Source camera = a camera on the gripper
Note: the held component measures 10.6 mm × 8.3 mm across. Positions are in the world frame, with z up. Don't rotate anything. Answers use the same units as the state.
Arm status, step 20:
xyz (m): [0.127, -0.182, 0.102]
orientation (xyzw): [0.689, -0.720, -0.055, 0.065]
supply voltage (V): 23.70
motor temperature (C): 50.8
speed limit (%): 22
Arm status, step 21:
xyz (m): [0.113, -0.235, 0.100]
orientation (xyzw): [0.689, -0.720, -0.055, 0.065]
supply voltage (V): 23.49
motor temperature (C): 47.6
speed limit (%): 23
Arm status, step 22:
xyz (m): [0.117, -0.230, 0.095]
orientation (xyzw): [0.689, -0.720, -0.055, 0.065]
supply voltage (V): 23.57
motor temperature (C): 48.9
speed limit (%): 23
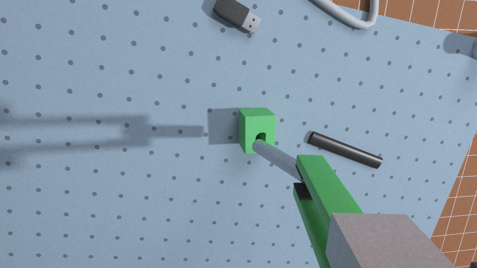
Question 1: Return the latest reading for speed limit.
23%

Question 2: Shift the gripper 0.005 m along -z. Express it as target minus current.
[0.000, 0.000, -0.005]

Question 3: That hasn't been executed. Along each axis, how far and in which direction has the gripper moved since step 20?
[-0.010, -0.048, -0.007]
